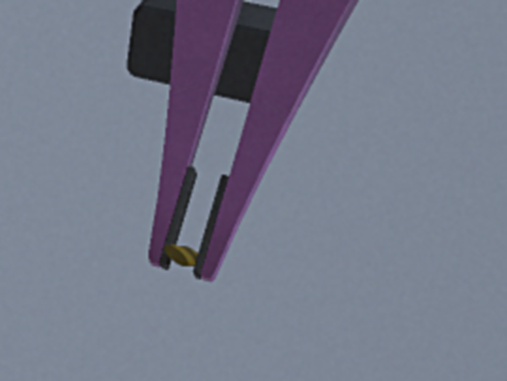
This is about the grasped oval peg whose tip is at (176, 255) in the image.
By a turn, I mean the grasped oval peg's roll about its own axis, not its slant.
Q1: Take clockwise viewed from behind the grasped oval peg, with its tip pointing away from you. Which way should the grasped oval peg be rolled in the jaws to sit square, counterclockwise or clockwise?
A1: clockwise

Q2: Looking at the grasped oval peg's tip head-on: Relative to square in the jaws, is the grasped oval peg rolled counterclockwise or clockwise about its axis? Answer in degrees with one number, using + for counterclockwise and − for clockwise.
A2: -27

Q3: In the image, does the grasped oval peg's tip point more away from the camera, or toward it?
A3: toward

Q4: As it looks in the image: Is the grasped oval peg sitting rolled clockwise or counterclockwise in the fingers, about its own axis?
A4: clockwise

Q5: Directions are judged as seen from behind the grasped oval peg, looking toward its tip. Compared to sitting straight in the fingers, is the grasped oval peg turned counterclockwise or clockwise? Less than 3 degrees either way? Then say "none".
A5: counterclockwise
